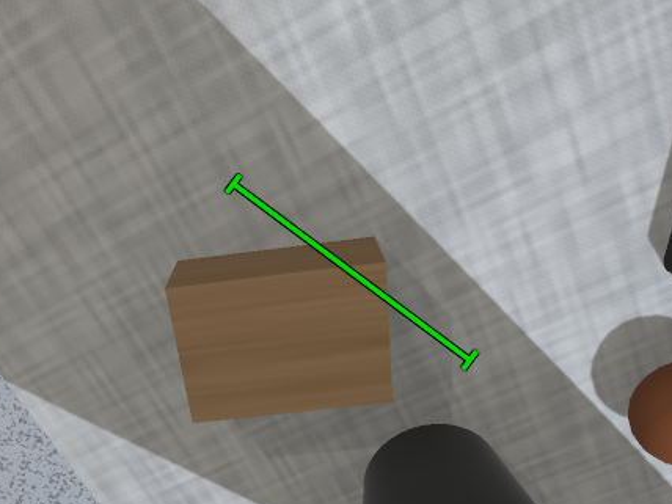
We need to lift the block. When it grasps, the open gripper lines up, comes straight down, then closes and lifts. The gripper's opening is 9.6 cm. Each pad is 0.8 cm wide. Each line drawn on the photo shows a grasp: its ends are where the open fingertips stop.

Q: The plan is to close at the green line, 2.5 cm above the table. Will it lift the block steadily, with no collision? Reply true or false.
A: false
